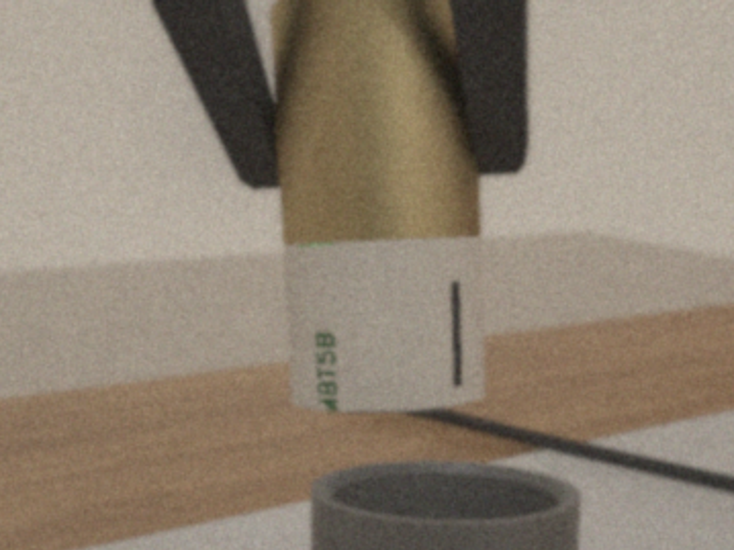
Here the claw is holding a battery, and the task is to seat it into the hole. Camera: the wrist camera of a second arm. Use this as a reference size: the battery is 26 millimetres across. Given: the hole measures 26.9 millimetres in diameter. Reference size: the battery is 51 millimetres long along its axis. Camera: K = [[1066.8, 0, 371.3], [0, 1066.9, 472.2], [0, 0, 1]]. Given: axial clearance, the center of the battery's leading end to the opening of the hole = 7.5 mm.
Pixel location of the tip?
x=388, y=399

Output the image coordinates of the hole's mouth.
x=445, y=488

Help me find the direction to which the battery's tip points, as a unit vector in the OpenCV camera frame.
[0.04, 0.98, 0.20]

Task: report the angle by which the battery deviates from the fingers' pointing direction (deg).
40

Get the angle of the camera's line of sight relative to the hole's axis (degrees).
77

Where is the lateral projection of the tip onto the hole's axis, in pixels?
x=446, y=426

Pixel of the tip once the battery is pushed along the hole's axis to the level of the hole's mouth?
x=387, y=453

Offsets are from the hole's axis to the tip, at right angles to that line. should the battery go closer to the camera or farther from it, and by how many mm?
closer to the camera, 19.6 mm

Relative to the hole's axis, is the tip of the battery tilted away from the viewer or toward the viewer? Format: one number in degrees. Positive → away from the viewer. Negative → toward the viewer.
-1
